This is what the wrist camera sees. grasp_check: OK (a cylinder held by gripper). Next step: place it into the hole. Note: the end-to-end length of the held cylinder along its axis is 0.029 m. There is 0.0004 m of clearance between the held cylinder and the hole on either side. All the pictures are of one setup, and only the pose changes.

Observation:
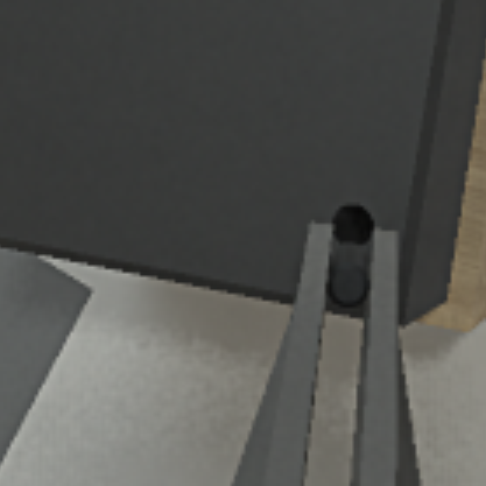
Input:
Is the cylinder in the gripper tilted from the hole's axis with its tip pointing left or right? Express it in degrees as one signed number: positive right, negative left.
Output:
-13
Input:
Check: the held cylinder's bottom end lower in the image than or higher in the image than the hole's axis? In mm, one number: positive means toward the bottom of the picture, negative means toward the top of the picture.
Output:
4.0
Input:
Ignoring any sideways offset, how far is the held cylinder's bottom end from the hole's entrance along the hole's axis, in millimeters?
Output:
Hard to tell from nearly end-on: probably 0 to 7 mm. A side view would help.

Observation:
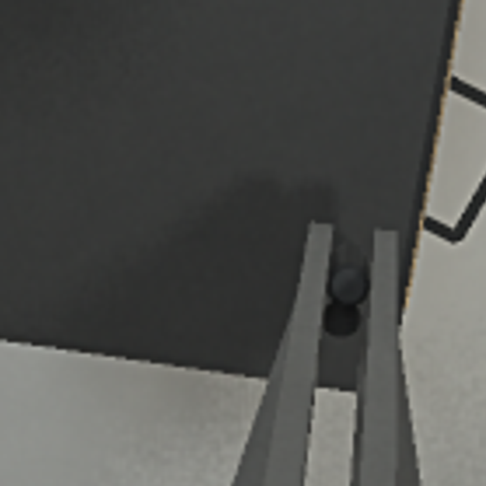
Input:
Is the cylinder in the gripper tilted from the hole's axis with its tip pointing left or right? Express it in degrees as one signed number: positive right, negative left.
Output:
0
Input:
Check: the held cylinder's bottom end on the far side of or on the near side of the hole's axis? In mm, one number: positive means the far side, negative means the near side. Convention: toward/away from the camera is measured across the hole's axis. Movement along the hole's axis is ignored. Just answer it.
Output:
-11.0
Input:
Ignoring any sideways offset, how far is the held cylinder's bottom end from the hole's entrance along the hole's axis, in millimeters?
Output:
7.0 mm

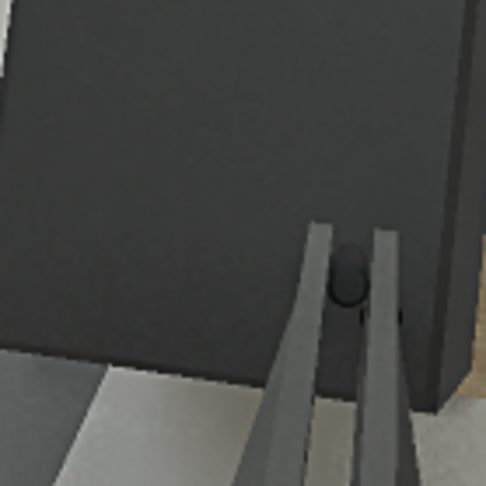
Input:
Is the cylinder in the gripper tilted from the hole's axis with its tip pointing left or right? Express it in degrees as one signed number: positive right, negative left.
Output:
-12
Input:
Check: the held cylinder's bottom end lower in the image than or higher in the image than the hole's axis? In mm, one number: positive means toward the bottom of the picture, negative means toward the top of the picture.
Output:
-6.8
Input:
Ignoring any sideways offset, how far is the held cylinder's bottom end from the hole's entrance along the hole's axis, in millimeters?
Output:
Hard to tell from nearly end-on: probably 0 to 11 mm. A side view would help.

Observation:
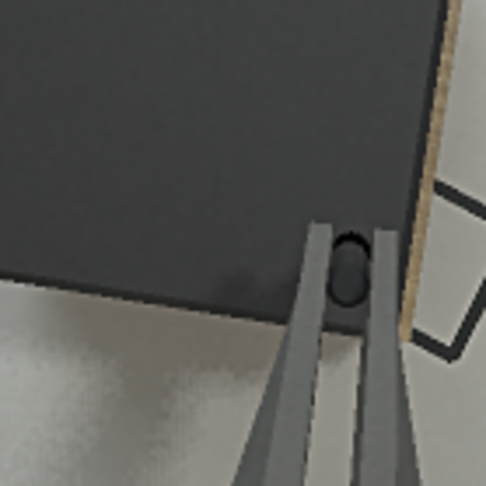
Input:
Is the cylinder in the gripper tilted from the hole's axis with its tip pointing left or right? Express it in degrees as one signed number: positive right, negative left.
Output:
0
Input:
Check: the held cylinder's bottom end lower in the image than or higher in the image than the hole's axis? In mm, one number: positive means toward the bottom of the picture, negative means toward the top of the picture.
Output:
-0.1
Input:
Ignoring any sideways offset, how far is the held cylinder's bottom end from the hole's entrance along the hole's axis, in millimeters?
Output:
Hard to tell from nearly end-on: probably 3 to 22 mm. A side view would help.

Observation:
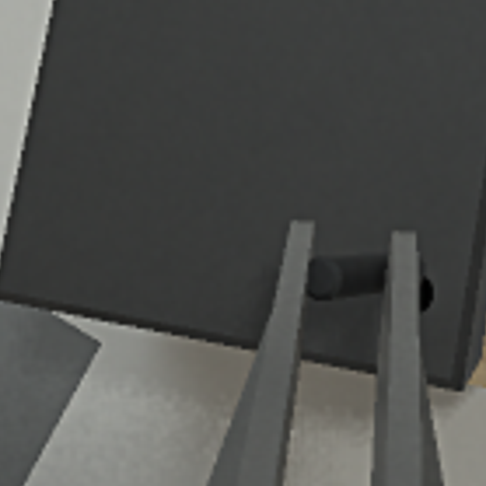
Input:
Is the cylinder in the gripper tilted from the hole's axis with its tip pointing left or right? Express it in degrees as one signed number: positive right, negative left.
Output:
10
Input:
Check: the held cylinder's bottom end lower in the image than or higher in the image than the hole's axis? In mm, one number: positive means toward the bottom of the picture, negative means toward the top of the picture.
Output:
-3.0
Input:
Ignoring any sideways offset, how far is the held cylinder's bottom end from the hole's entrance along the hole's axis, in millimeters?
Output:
Hard to tell from nearly end-on: probably 0 to 14 mm. A side view would help.

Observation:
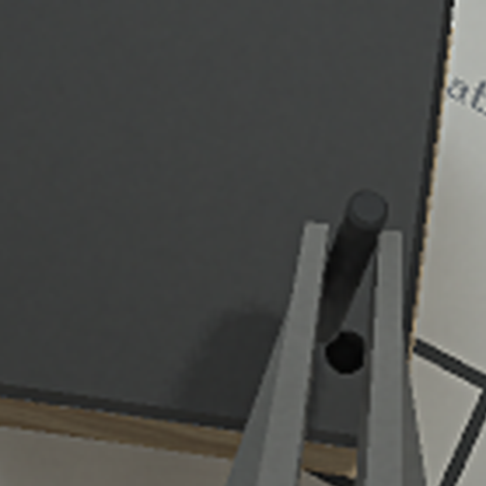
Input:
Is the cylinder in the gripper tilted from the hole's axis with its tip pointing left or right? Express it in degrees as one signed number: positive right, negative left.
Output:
-6
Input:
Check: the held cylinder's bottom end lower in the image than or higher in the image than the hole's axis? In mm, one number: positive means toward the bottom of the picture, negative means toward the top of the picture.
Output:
-2.2
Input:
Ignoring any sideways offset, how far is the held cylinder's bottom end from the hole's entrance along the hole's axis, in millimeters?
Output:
Hard to tell from nearly end-on: probably 0 to 15 mm. A side view would help.
